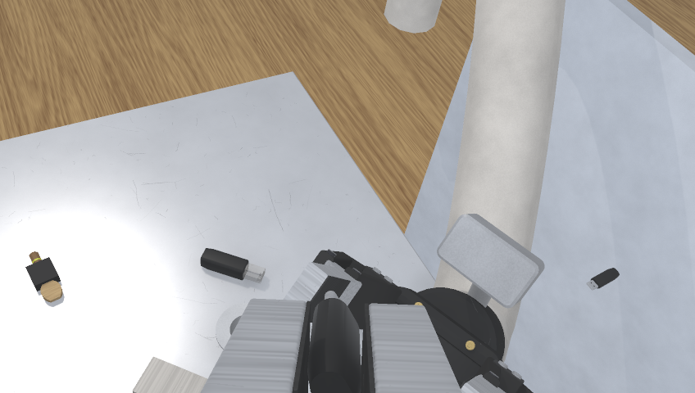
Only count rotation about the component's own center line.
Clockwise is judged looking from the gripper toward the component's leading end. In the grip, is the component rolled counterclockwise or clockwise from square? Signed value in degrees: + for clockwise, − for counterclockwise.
-30
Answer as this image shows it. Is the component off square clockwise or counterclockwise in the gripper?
Counterclockwise
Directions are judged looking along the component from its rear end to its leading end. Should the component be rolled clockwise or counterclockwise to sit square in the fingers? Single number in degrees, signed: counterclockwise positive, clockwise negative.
-30
